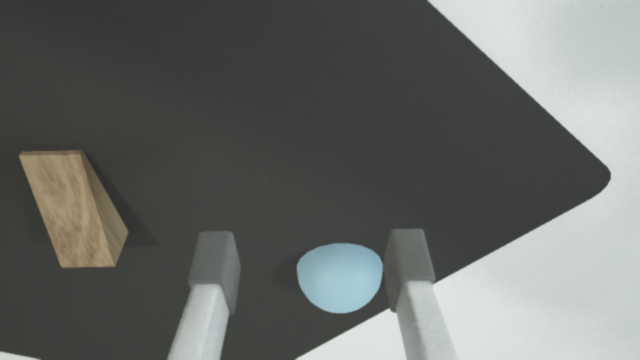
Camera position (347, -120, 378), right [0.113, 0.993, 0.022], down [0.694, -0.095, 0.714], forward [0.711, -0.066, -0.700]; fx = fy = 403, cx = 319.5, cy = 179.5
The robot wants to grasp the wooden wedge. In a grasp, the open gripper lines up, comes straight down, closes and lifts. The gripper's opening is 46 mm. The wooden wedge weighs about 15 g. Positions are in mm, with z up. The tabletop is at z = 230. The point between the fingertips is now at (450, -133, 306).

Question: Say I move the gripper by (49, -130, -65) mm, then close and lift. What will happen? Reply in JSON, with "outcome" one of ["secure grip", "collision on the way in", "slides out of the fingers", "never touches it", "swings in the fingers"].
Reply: {"outcome": "secure grip"}

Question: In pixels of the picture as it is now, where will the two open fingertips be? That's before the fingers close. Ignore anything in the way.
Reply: (35, 220) and (123, 219)

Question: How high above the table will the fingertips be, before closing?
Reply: 11 mm
